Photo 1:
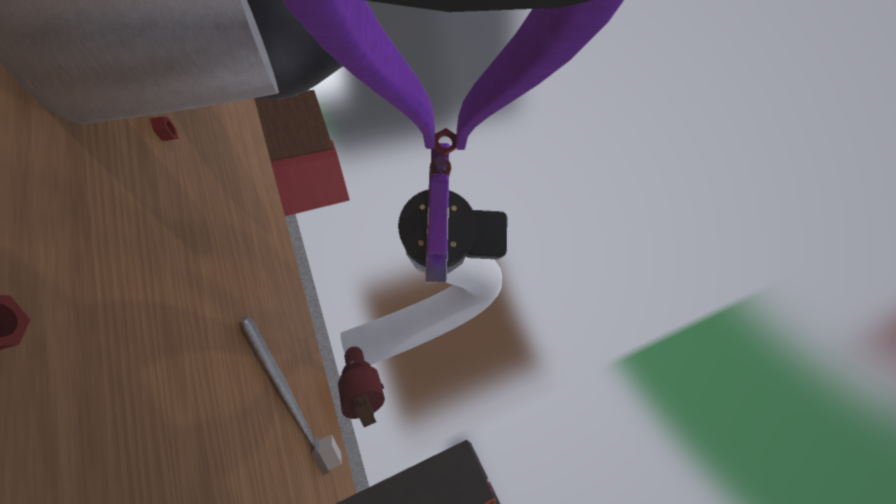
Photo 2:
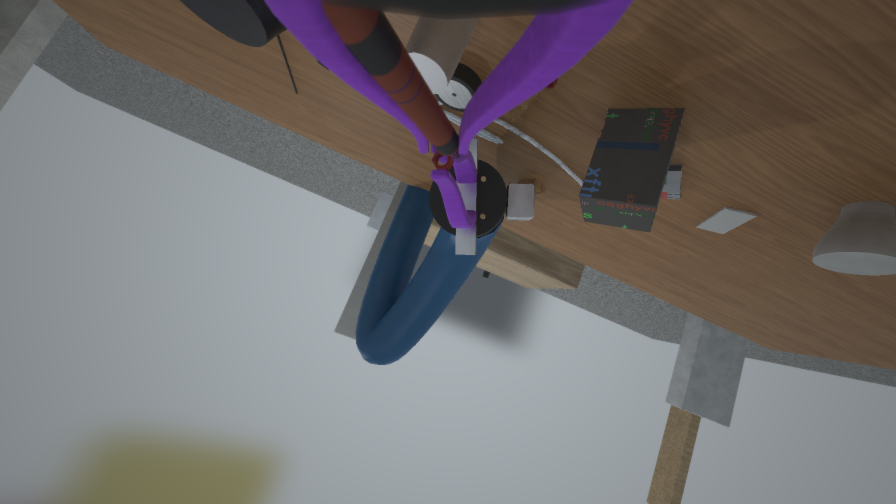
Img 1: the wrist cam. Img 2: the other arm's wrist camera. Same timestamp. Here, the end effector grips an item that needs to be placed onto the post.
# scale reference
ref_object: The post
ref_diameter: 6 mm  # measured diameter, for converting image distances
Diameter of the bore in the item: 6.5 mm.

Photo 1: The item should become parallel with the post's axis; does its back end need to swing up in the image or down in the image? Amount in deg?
Down, 2°
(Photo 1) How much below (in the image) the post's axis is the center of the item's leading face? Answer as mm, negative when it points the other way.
-8.0
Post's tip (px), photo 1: [440, 162]
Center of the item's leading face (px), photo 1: [445, 143]
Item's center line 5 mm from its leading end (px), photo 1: [445, 140]
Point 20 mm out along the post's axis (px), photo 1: [441, 153]
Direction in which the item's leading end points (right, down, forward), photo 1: [-0.07, -0.08, 0.99]
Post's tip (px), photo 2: [455, 153]
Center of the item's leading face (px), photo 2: [441, 159]
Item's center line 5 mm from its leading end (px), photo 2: [443, 162]
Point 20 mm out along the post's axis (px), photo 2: [463, 164]
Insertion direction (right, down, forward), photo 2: [-0.25, 0.01, -0.97]
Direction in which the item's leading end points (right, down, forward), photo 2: [-0.22, -0.02, -0.98]
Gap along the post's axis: 2.3 mm
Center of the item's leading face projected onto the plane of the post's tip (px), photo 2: [440, 157]
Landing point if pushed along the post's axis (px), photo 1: [444, 144]
